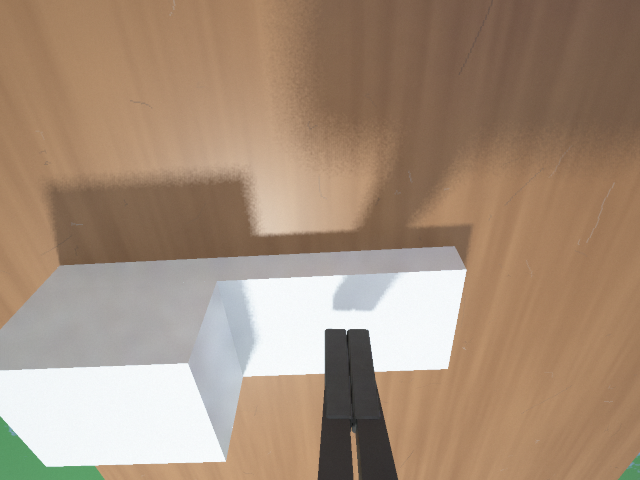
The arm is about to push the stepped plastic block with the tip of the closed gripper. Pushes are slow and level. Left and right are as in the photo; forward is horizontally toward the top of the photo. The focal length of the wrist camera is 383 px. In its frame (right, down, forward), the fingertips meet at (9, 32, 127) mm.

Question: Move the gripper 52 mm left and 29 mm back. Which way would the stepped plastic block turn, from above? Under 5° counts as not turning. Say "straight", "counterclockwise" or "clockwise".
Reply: clockwise
